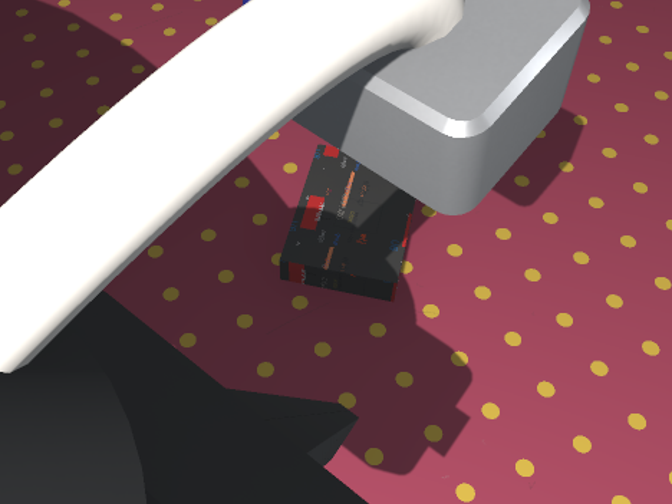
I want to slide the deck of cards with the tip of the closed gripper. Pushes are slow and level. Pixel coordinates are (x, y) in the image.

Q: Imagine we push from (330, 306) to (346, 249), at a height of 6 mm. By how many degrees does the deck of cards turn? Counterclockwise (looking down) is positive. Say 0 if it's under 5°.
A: 0
